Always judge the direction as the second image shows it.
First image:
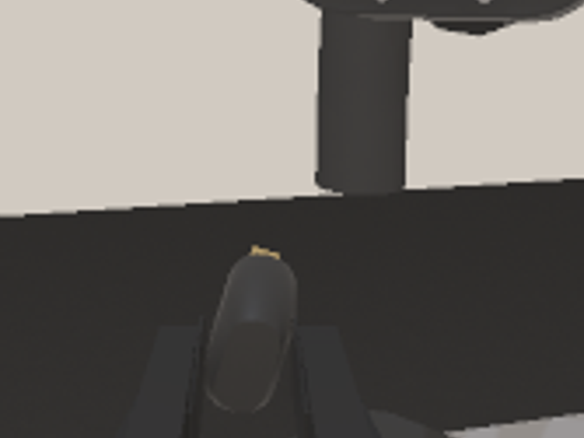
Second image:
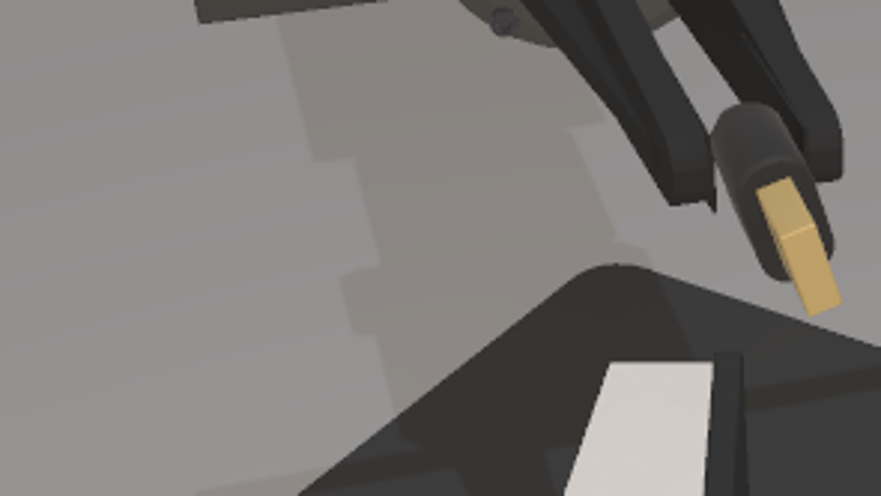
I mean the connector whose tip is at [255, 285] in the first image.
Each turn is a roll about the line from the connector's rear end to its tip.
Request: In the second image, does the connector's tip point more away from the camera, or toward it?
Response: toward
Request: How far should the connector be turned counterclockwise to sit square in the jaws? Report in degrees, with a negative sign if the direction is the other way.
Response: -16.8
